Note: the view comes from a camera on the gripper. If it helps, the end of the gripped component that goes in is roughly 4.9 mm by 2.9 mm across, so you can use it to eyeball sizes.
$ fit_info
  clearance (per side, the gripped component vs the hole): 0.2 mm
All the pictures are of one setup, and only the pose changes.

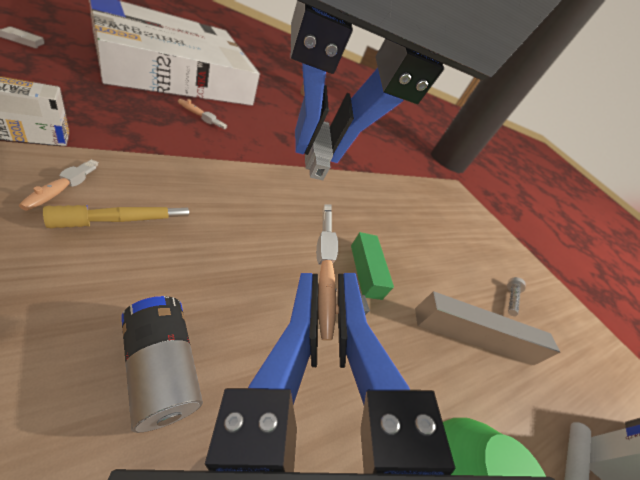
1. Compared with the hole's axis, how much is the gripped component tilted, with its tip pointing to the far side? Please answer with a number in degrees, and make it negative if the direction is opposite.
-7
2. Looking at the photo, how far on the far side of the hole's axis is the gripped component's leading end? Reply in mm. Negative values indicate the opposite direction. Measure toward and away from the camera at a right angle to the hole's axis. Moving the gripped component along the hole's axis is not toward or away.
-1.3
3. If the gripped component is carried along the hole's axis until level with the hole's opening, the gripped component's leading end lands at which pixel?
(323, 170)
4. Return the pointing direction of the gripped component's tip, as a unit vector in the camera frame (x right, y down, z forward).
[0.01, -0.91, 0.42]

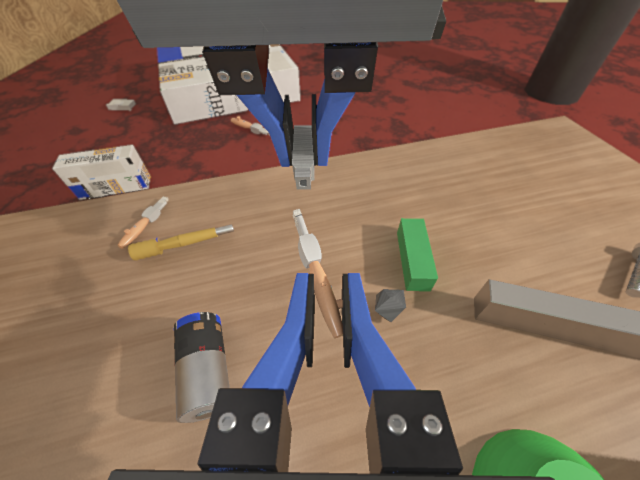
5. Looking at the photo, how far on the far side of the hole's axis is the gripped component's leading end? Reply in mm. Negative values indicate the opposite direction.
-1.4
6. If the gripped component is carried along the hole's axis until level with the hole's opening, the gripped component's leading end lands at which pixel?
(297, 181)
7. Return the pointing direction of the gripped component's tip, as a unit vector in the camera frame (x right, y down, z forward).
[-0.31, -0.84, 0.44]

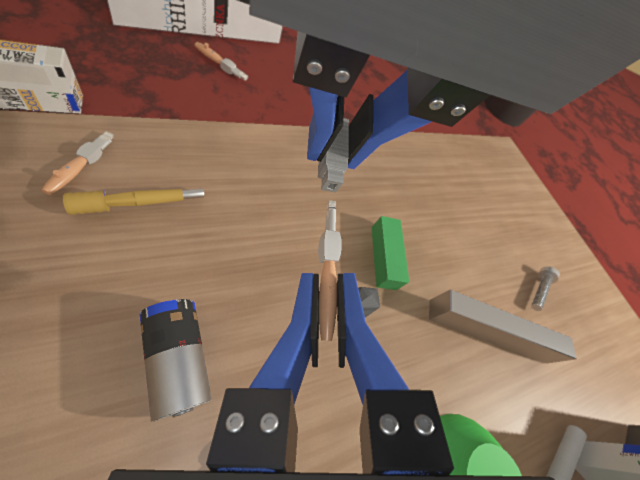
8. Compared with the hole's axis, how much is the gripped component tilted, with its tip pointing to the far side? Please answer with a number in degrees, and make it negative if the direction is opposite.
0
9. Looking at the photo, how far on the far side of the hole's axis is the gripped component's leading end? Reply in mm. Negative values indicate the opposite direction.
-0.1
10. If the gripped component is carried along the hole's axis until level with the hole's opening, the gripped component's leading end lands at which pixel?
(331, 186)
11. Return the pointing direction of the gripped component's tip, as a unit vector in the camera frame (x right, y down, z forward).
[0.04, -0.95, 0.32]

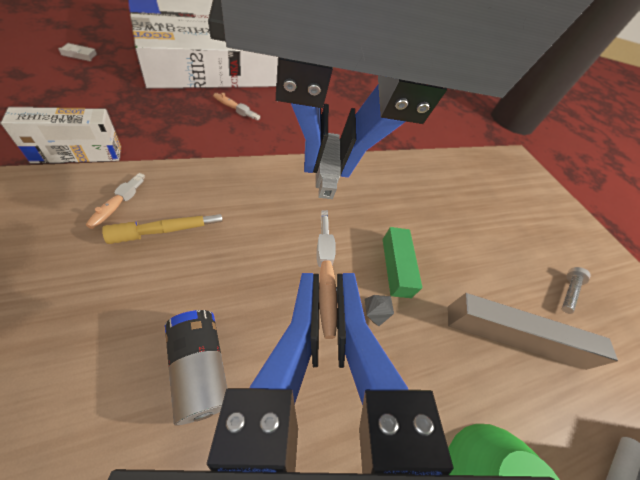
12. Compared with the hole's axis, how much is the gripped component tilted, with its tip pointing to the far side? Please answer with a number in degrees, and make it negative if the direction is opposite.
9
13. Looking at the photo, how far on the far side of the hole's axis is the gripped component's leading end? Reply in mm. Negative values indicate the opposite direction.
-1.6
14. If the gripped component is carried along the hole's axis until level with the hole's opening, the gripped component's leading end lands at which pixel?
(324, 191)
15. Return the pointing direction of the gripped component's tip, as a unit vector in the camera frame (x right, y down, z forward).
[-0.03, -0.83, 0.55]

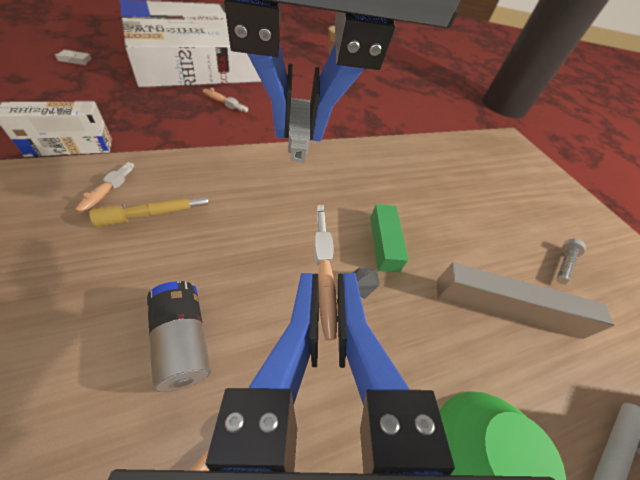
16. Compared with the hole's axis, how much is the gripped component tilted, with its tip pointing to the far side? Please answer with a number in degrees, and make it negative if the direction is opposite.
-1
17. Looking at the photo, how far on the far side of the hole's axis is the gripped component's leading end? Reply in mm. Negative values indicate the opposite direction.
0.4
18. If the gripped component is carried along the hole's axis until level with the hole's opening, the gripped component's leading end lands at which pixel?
(319, 156)
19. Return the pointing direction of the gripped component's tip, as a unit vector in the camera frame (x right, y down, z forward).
[-0.07, -0.90, 0.43]
